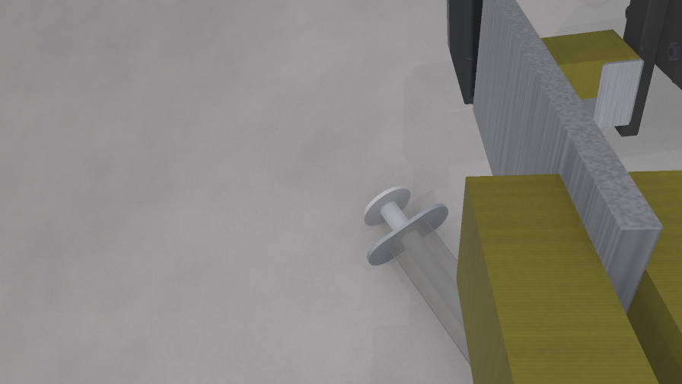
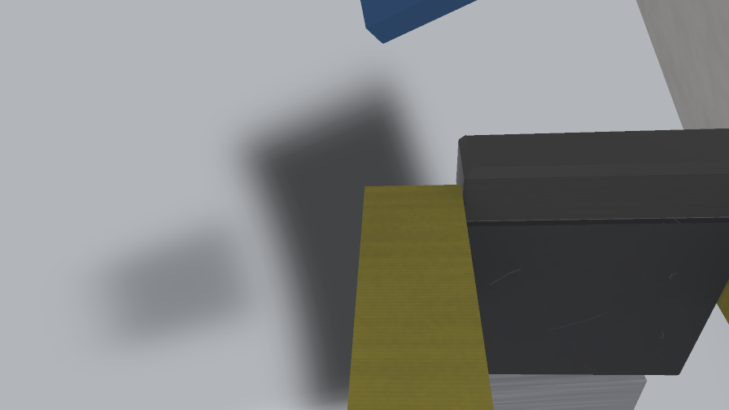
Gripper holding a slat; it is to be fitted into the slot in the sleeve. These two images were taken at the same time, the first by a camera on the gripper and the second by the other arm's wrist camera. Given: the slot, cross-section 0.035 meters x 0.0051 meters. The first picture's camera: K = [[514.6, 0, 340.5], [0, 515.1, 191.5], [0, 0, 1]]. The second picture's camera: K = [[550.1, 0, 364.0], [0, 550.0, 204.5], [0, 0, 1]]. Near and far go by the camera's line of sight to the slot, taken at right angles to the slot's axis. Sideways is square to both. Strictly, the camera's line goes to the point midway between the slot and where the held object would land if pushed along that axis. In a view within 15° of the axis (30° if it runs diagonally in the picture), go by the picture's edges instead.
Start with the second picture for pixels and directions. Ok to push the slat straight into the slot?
No. Twist the slat 4 degrees counterclockwise, as seen from its rear end. Then slide it straight in.
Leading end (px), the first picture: [486, 50]
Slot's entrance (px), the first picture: [482, 38]
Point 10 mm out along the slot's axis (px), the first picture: [489, 54]
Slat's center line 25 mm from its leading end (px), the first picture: [506, 96]
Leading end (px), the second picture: [552, 375]
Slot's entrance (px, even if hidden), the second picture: [558, 352]
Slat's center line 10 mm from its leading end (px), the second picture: [545, 403]
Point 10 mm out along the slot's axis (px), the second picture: [549, 383]
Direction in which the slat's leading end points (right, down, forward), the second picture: [-0.06, -0.77, -0.63]
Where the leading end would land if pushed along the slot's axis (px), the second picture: [559, 352]
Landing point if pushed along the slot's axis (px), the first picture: [482, 39]
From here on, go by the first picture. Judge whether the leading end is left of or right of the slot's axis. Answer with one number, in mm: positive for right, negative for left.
-0.2
